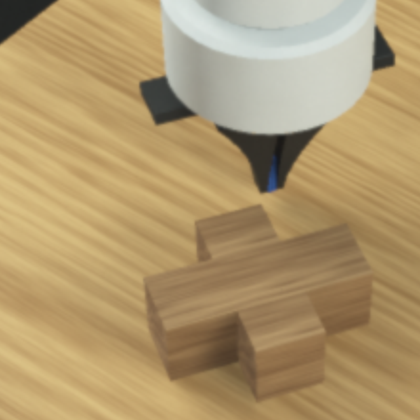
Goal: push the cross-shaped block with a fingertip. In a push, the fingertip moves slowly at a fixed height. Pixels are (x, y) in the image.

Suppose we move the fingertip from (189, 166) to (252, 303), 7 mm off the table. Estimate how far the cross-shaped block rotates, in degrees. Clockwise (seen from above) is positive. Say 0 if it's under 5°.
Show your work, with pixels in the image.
In the image, it goes mostly down.
The center of mass is at (259, 301). Projected to the push's height, it's at (259, 313).
The push's line passes through the center of mass.
Pushing down, through the center of mass, slides it with almost no turn.
Answer: 0
